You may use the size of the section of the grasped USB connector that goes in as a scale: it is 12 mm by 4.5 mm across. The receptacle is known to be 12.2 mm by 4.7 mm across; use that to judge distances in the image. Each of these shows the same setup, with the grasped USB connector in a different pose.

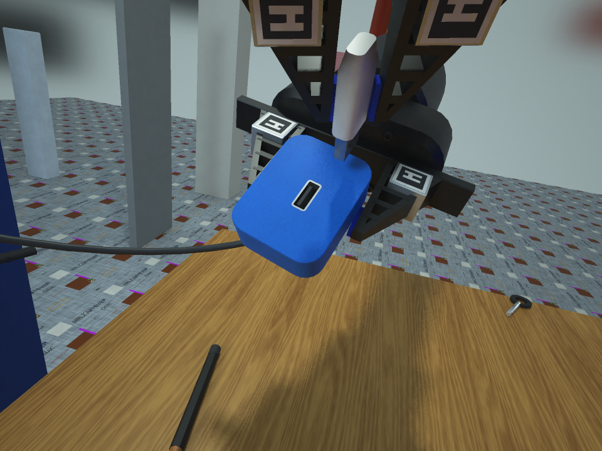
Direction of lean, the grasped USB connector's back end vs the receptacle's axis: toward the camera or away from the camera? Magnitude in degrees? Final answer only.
away, 3°
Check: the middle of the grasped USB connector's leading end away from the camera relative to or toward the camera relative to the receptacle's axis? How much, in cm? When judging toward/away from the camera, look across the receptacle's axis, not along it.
away, 1.61 cm

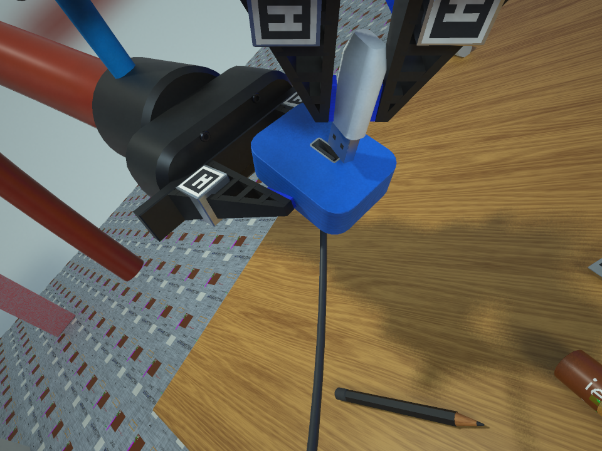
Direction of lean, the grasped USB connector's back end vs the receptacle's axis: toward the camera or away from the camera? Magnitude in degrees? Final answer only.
away, 6°
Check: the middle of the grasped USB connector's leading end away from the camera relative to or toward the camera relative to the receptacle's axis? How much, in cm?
toward, 0.43 cm

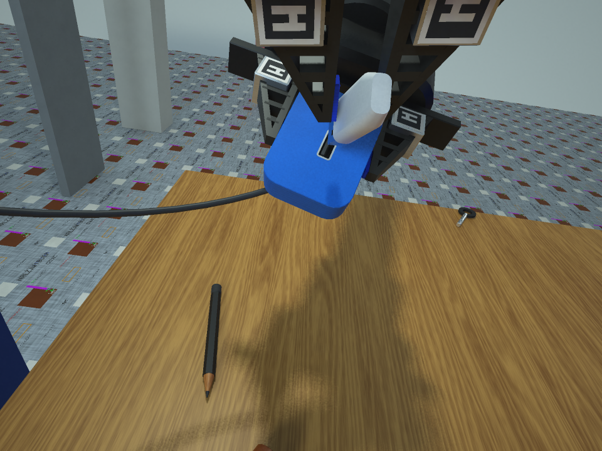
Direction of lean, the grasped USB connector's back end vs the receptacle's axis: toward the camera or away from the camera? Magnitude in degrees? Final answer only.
toward, 15°
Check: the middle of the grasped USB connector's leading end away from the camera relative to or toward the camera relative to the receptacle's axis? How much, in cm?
away, 0.01 cm
